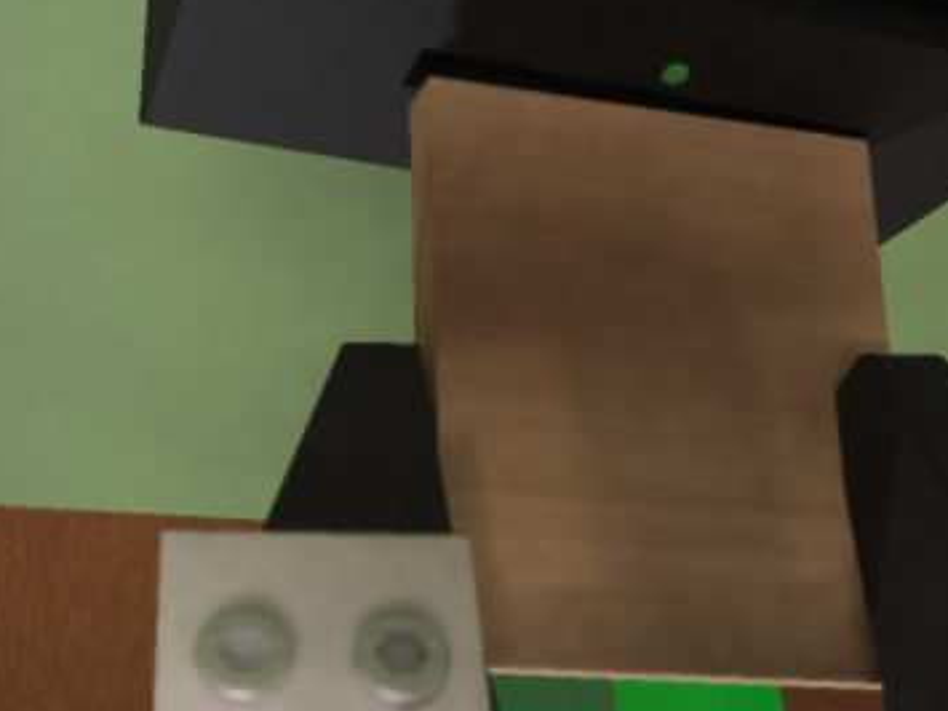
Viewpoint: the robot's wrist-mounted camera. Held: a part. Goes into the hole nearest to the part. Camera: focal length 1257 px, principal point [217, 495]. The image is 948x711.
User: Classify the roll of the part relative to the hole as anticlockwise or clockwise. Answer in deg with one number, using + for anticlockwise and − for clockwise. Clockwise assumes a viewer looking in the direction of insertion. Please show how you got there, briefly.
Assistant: Across its leading end, its midline runs from [419, 89] to [849, 151]
Matched to the hole, that would run from [419, 89] to [849, 151]
So it's rolled about 0°
Answer: 0

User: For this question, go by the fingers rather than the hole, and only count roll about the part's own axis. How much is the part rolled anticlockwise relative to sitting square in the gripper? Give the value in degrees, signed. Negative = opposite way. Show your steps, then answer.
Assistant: Across its leading end, its midline runs from [419, 89] to [849, 151]
Square in the fingers, that would run from [406, 115] to [878, 127]
So it's rolled about 12° clockwise
Answer: -12

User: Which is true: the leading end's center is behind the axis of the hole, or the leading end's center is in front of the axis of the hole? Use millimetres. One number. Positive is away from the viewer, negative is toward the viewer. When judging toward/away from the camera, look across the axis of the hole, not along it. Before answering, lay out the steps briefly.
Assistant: Leading end at [642, 121], hole at [639, 109]
Gap along the axis ≈ 1.0 mm
Pushed straight in, it lands at [642, 111]
Its miss has a component of 1.7 px away from the viewer
Scale that way ≈ 6.57 px/mm
Offset = 1.7 / 6.57 = 0.3 mm
Answer: 0.3

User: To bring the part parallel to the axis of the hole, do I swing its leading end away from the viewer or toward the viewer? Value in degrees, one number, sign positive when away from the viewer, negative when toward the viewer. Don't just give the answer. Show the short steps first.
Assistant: If it were straight, the part would be seen about 57° from end-on
It's seen about 61° from end-on
Its back end leans 61 - 57 = 4° away from the viewer, so its leading end points toward the viewer
Answer: 4
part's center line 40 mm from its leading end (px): [672, 578]
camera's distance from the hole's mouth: 12.0 cm
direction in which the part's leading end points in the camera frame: [0.02, -0.97, 0.23]
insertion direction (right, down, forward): [0.04, -0.95, 0.30]
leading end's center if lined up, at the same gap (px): [640, 120]
